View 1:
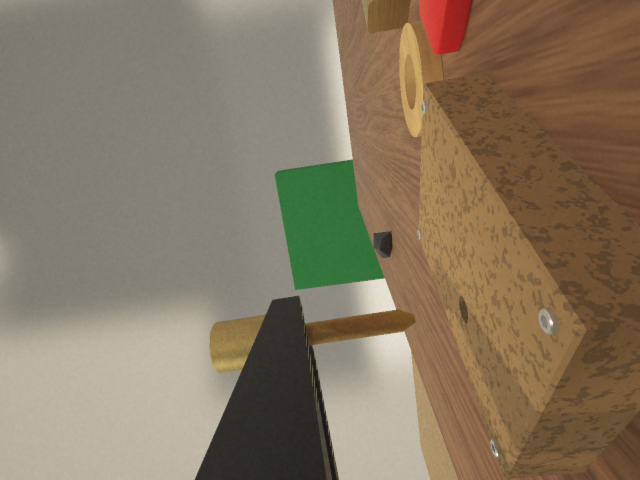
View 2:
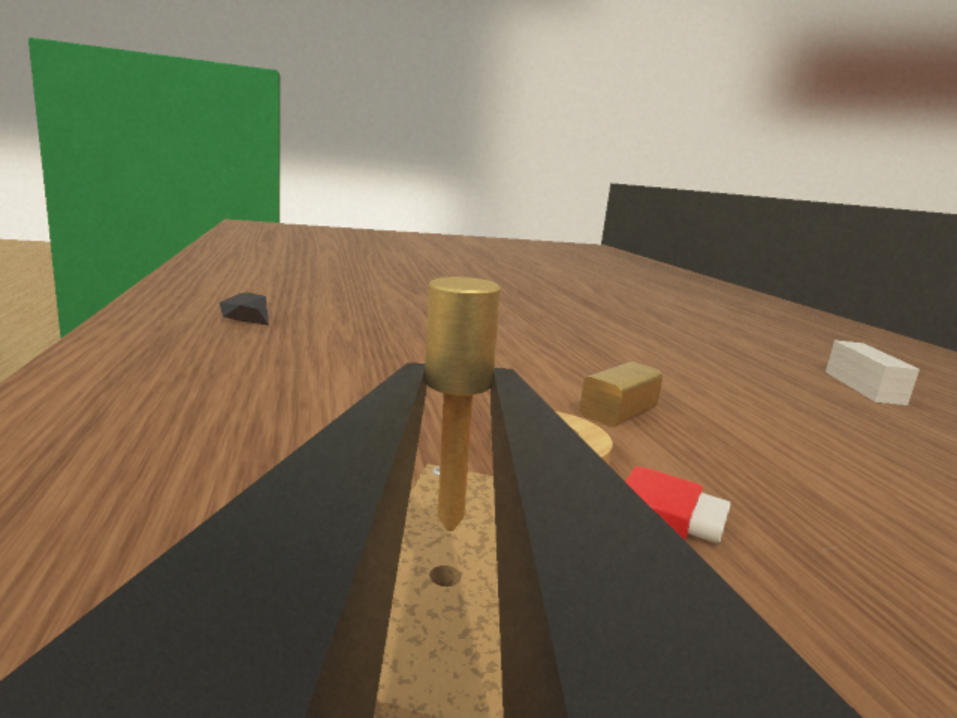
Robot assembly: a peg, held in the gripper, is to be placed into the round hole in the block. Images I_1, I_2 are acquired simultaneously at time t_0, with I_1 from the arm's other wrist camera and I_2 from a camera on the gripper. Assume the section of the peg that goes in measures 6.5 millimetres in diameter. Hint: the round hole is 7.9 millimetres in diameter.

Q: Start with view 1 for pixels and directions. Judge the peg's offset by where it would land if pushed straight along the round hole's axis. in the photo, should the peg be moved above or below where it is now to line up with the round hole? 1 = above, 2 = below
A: 1
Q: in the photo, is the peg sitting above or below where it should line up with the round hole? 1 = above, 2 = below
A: 2
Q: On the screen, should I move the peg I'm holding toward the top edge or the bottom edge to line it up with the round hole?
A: top
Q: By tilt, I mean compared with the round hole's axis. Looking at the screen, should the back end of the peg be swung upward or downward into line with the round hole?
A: upward
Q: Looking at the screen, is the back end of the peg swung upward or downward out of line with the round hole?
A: downward
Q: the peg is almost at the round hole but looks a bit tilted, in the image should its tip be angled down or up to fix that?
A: its tip should be angled down.
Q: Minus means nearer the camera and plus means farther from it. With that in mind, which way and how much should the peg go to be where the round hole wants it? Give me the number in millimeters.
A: +1.0 mm
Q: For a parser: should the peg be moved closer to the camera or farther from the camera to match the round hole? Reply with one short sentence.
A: It should be moved farther from the camera.
